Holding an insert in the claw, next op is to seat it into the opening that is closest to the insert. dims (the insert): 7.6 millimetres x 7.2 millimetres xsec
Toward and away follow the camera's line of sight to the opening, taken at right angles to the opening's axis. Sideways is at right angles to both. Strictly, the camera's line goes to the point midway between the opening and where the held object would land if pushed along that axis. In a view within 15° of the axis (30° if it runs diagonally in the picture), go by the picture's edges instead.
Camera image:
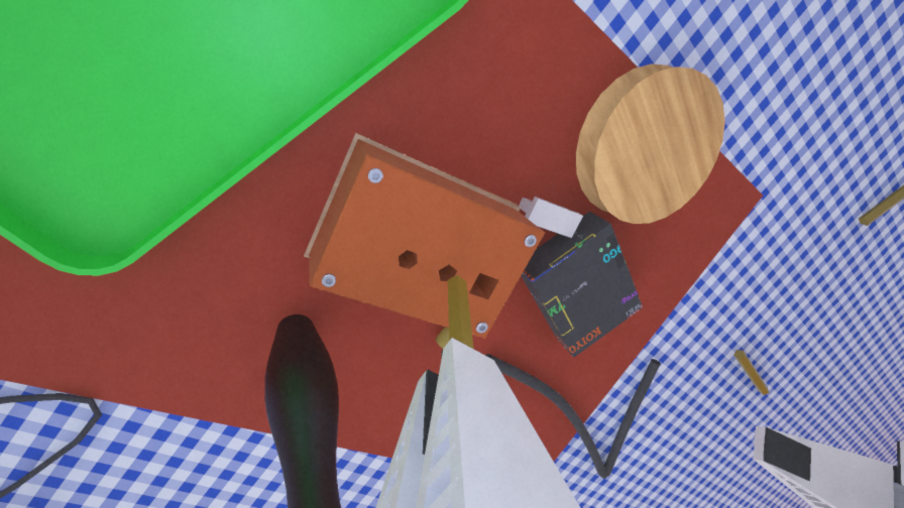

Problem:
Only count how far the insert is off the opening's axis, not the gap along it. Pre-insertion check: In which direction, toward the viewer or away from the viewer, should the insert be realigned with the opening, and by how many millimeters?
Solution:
Toward the viewer, 1.5 mm
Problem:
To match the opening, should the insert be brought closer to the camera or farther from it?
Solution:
Closer
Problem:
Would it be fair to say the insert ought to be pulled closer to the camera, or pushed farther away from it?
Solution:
pulled
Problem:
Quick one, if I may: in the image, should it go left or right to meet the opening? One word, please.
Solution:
left
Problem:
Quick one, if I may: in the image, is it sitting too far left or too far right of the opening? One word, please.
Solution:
right
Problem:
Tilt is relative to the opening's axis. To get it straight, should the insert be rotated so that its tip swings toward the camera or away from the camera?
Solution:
Toward the camera
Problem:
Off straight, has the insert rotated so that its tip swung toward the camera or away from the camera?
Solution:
Away from the camera
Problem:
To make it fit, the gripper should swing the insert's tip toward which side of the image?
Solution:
Left
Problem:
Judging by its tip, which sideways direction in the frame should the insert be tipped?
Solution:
Left
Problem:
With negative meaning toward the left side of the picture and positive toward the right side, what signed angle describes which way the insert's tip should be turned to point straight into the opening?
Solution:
-13°
